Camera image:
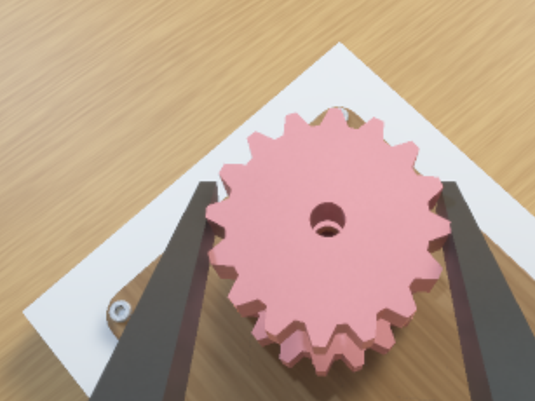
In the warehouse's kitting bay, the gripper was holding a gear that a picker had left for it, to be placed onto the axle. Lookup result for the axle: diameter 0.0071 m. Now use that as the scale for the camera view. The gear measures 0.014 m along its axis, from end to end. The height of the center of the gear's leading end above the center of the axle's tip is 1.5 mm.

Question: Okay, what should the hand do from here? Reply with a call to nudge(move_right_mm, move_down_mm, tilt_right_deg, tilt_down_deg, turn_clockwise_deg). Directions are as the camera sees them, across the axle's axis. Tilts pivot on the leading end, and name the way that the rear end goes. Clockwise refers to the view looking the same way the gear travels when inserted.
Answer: nudge(0.0, 0.1, 0, 0, 0)
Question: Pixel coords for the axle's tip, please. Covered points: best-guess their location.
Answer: (327, 239)
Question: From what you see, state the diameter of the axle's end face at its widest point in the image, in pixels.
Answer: 18 px
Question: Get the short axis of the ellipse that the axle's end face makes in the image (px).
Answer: 17 px
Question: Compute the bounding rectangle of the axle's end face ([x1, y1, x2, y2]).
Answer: [318, 230, 336, 247]
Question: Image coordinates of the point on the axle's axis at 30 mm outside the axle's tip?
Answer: (327, 199)
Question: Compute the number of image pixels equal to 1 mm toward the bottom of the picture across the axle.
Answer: 4.3
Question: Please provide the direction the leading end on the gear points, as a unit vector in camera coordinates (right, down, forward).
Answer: [0.00, 0.41, 0.91]
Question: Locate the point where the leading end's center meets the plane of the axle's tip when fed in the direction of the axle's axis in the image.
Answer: (327, 238)
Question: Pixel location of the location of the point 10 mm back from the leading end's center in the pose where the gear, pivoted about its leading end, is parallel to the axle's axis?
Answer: (327, 225)
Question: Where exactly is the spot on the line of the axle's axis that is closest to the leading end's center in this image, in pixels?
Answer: (327, 237)
